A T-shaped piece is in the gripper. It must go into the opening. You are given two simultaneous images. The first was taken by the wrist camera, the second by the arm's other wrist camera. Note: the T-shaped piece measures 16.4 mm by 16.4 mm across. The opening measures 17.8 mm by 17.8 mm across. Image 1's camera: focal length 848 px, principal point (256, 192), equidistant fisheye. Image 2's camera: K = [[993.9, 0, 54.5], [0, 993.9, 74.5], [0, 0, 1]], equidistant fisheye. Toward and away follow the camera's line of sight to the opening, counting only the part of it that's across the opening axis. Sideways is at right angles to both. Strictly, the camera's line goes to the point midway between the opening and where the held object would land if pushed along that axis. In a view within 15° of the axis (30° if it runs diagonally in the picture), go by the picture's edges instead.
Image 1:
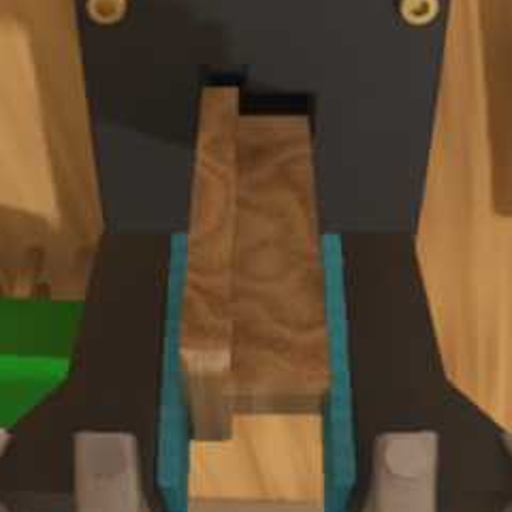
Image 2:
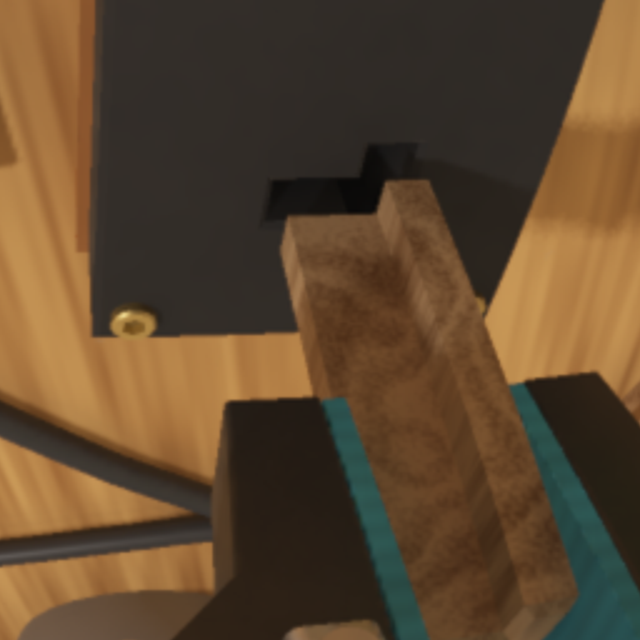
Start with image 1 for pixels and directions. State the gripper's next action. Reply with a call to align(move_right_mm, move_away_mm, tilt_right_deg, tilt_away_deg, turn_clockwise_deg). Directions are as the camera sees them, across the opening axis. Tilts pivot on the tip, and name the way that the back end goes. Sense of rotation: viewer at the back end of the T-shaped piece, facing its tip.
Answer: align(0.2, 0.0, 0, 0, 0)
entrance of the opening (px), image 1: (257, 113)
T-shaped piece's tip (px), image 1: (256, 127)
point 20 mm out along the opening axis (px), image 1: (257, 188)
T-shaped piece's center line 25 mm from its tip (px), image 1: (256, 228)
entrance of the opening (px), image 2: (338, 203)
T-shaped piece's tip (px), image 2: (347, 226)
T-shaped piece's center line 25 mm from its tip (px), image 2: (396, 391)
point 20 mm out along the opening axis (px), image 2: (375, 325)
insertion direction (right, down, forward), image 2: [0.00, -0.58, 0.81]
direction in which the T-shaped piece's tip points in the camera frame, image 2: [0.00, -0.58, 0.81]
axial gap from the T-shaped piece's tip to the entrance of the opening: 4.1 mm
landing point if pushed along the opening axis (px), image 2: (340, 203)
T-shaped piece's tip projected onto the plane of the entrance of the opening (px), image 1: (256, 113)
